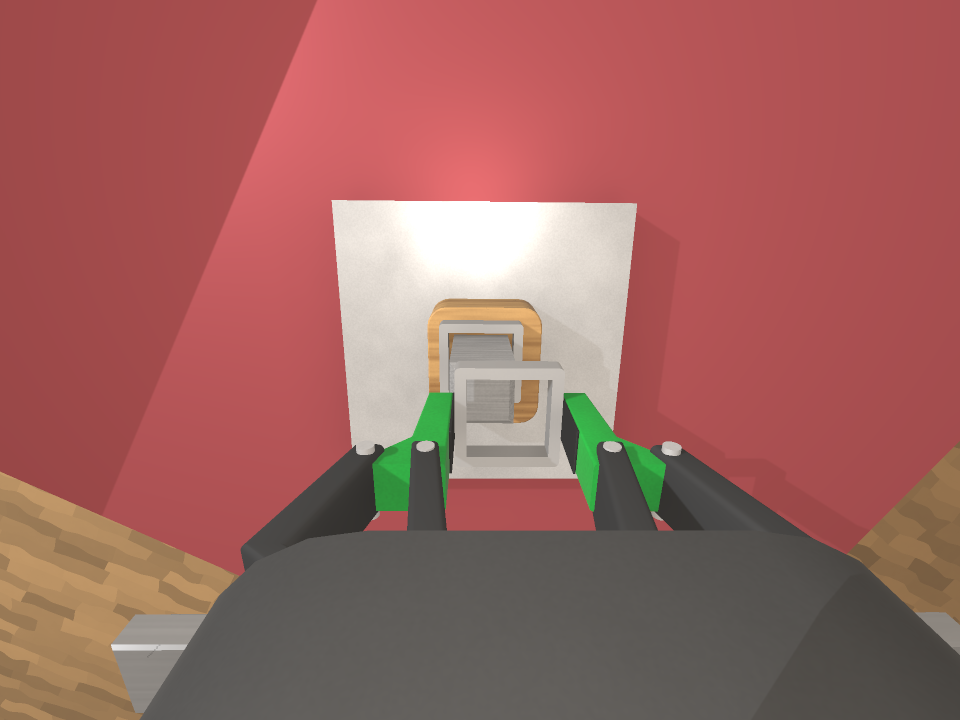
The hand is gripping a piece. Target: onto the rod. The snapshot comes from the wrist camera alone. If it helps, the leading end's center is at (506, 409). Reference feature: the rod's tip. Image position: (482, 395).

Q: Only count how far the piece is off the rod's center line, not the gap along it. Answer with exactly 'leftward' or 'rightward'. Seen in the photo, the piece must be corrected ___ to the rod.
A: leftward
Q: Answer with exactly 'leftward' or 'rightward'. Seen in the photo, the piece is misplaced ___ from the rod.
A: rightward
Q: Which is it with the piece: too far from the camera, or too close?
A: Too far from the camera, 5 mm.
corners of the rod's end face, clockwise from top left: (454, 369), (510, 369), (508, 420), (455, 420)
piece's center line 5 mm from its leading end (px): (507, 415)
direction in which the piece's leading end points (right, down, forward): [-0.01, -0.29, 0.96]
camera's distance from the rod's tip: 15.9 cm
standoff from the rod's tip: 4 mm
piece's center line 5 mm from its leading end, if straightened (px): (507, 415)
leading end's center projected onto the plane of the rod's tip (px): (505, 405)
